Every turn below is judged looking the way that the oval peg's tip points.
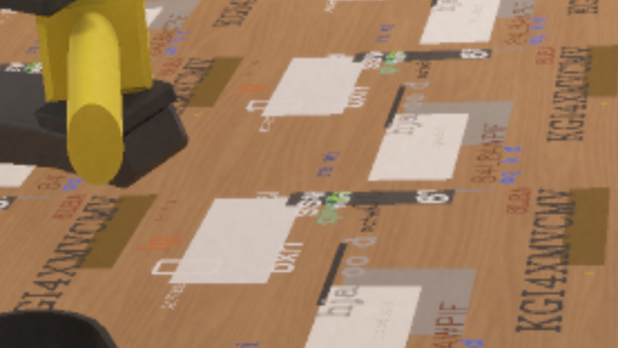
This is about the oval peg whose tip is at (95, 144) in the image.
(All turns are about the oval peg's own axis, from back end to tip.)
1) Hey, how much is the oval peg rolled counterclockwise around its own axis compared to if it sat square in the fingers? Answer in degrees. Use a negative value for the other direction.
16

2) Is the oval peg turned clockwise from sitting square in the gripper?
No
